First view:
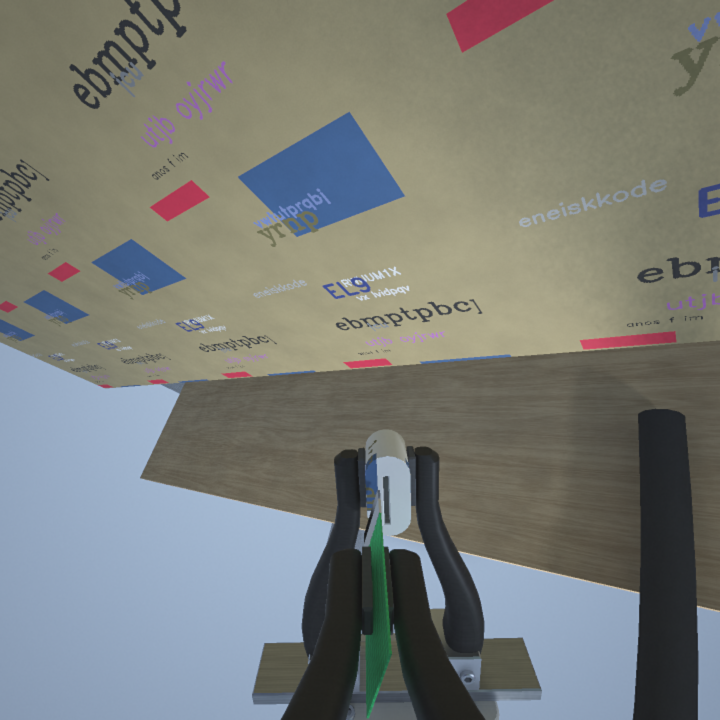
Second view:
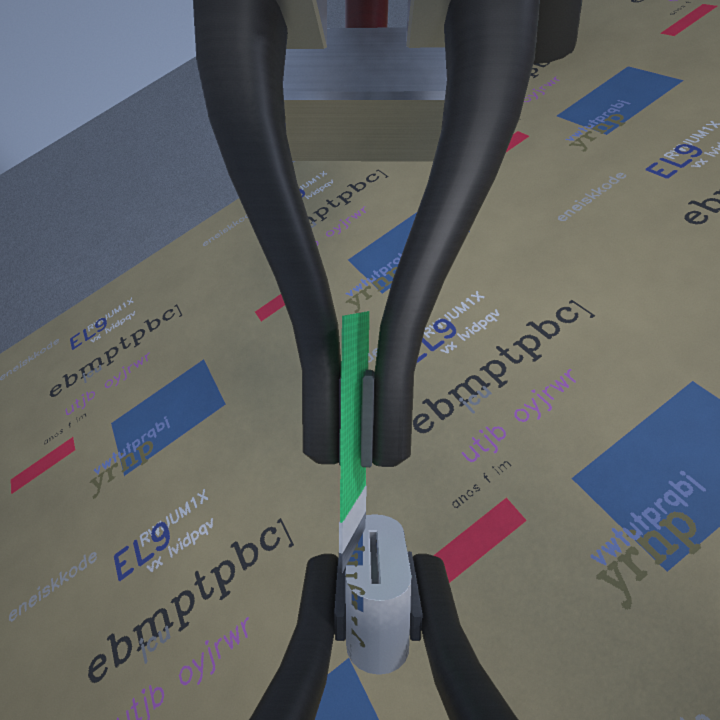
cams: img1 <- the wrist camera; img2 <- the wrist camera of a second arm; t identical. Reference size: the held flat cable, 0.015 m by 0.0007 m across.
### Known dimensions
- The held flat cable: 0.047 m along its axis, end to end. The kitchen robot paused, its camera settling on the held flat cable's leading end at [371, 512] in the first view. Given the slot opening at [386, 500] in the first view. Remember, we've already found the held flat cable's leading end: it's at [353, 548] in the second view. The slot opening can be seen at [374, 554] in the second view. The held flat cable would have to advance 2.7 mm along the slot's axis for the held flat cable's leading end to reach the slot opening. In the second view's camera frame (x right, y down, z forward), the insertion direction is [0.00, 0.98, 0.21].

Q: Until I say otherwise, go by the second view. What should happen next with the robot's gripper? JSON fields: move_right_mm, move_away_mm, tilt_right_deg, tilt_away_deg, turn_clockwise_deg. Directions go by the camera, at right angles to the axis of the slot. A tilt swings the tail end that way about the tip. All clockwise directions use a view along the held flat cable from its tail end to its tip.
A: {"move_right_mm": 4.2, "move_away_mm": 1.8, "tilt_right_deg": -1, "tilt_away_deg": -2, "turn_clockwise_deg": -17}

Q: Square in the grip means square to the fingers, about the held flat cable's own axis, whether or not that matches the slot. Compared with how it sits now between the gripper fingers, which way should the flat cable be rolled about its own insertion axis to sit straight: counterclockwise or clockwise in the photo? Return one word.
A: counterclockwise

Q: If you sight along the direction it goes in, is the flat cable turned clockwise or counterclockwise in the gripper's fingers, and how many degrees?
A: Clockwise, 14 degrees
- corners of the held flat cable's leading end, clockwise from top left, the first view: [377, 489], [380, 490], [366, 535], [363, 534]
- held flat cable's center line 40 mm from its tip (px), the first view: [377, 648]
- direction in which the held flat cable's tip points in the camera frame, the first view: [0.00, -0.27, 0.96]
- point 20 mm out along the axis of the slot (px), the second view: [374, 464]
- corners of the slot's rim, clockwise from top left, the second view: [369, 530], [376, 530], [379, 582], [371, 582]
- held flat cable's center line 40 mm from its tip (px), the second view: [356, 351]
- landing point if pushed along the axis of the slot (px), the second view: [353, 560]
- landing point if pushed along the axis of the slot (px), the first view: [371, 506]

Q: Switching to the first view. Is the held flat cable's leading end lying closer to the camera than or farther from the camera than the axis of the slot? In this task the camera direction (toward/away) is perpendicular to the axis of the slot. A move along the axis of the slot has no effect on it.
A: farther

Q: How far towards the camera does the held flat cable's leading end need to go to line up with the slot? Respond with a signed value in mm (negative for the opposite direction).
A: 2
